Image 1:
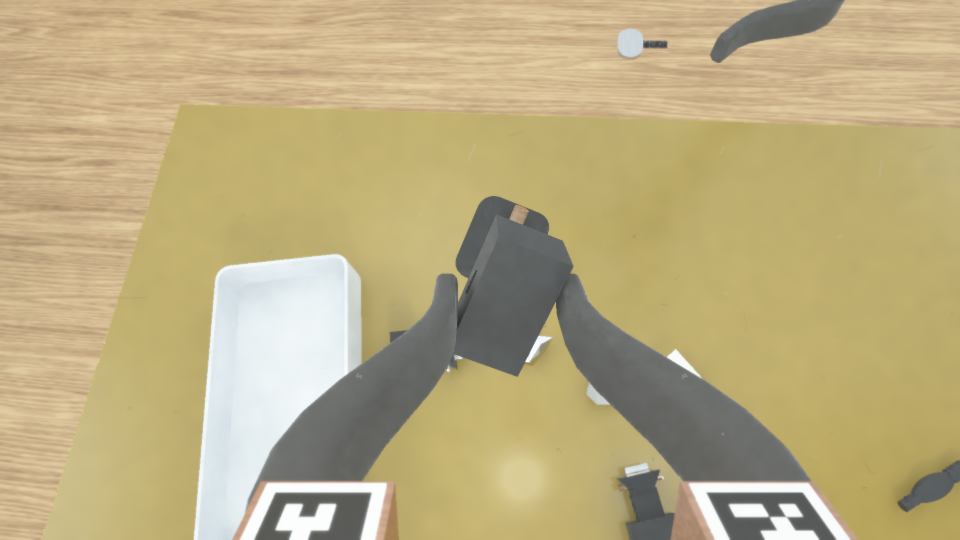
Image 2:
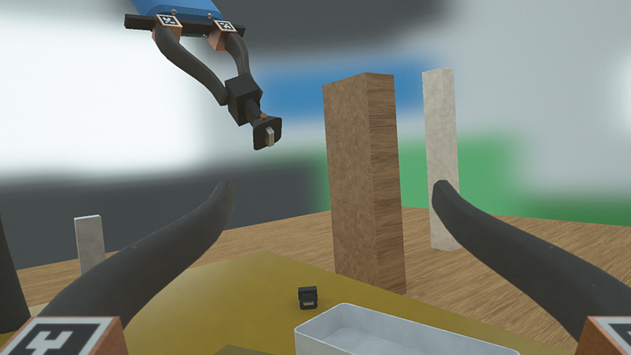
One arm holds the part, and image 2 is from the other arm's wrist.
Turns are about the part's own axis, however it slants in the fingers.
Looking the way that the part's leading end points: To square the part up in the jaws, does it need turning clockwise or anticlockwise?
anticlockwise
